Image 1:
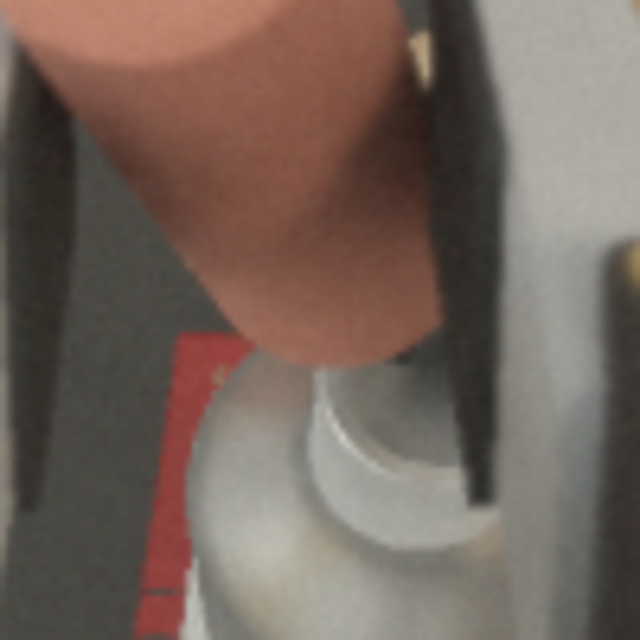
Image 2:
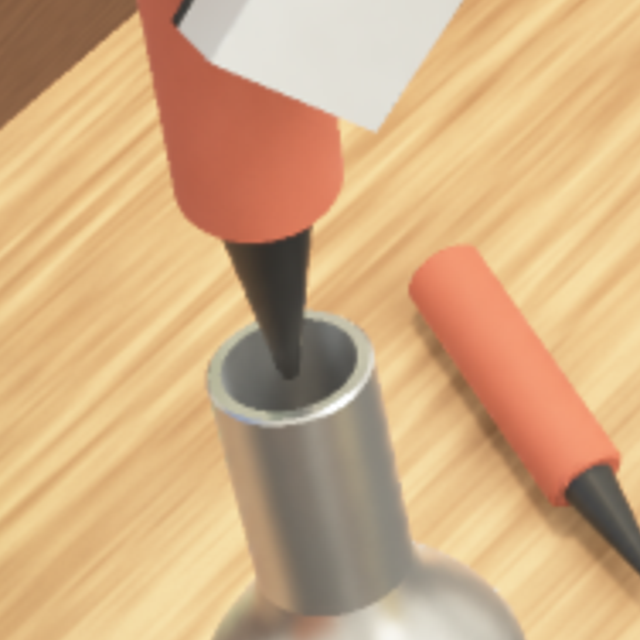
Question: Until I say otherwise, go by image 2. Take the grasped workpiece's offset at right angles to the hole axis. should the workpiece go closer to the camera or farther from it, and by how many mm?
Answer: farther from the camera, 4 mm

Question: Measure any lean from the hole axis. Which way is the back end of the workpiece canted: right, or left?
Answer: It's canted right.

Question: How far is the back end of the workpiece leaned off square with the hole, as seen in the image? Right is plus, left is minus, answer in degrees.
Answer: 3°

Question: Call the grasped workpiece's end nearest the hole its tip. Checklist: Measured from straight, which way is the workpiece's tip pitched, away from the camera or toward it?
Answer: The tip is pitched 10° away from the camera.

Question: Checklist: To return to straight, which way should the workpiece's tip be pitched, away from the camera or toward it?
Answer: The tip should be pitched 10° toward the camera.
